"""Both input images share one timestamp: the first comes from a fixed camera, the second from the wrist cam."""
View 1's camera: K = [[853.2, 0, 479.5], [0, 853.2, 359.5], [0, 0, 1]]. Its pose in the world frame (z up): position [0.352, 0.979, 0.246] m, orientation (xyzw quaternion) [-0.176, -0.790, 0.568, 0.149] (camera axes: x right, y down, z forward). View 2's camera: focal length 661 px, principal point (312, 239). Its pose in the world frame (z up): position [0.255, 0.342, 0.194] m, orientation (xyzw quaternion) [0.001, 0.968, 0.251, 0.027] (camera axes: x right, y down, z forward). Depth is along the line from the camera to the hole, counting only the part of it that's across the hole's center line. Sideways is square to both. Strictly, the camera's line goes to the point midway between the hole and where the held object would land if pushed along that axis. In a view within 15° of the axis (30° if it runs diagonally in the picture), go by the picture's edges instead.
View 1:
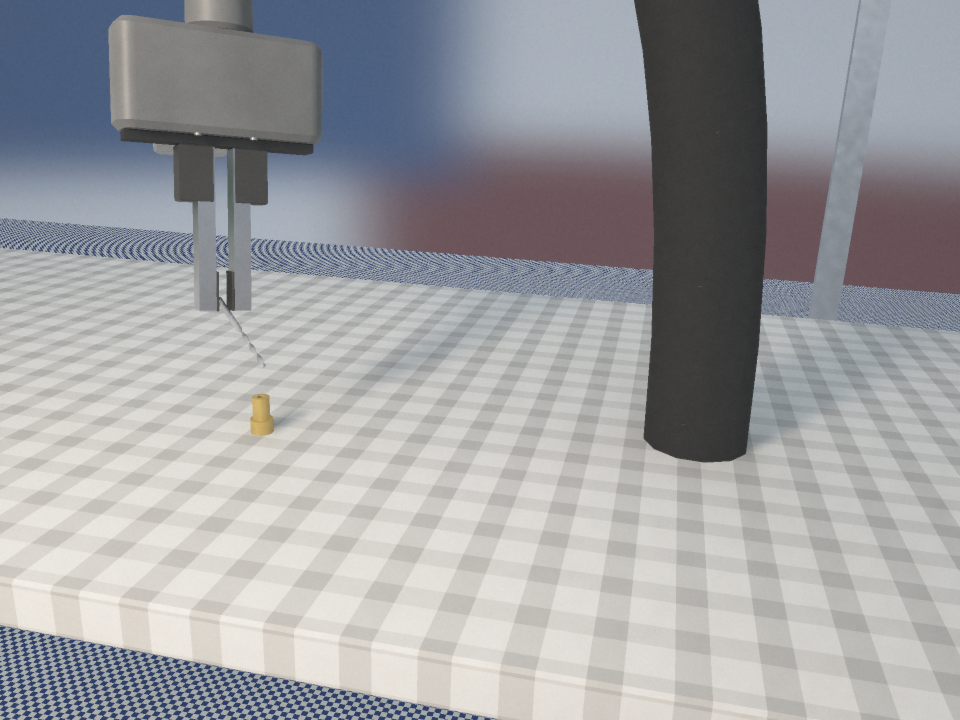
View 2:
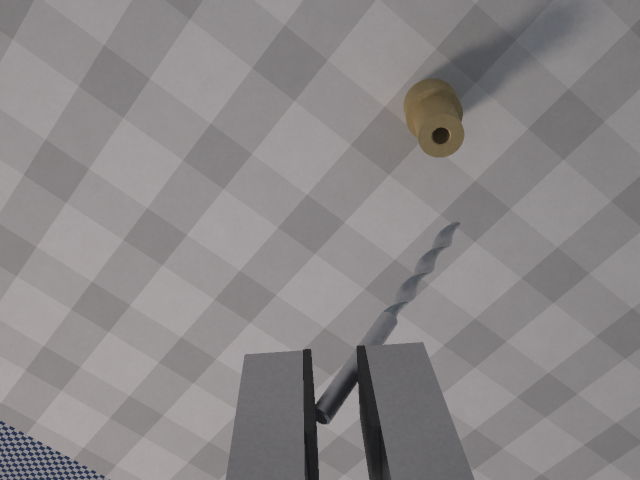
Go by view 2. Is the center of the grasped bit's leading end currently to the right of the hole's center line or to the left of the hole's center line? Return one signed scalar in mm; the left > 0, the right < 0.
+3.6
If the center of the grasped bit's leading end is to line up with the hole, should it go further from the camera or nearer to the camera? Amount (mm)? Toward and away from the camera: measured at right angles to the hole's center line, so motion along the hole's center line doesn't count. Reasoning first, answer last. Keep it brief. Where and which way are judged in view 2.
View 2: leading end at (453, 225), hole at (441, 136)
View 1: leading end at (264, 366), hole at (260, 396)
Let g be the gap along the axis, d the offset away from view 2's camera, and s the offset to the right in view 2
s ≈ -3.6 mm
In view 2 it looks 21.0 mm out along the axis: 0.37 g + 0.93 d + 0.03 s = 21.0
In view 1 it looks 20.8 mm out along the axis: 0.94 g - 0.3 d + 0.19 s = 20.8
Solving: g = 26.7 mm, d = 12.1 mm
So: Nearer, 12.1 mm
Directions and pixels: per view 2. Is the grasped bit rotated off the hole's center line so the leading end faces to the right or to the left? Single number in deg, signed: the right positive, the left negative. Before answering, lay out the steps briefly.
Leading end at (453, 225)
50 mm back along its center line: (351, 371)
If it were straight, that would be at (493, 362)
The difference has a component of 142.1 px to the left
At about 5.52 px/mm, that's 142.1 / 5.52 = 25.7 mm
Its tail end leans asin(25.7 / 50) = 31° that way, so its leading end points to the right
So: +31
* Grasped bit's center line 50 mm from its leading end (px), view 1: (227, 312)
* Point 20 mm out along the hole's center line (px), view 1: (259, 370)
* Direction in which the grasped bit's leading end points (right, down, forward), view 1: [0.32, 0.71, 0.63]
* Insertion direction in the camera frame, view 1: [-0.04, 0.95, 0.31]
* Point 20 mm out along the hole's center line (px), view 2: (451, 165)
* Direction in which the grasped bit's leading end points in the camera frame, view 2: [0.52, -0.57, 0.64]
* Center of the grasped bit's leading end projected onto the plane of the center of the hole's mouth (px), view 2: (440, 180)
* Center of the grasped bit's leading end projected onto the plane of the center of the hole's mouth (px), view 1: (265, 402)
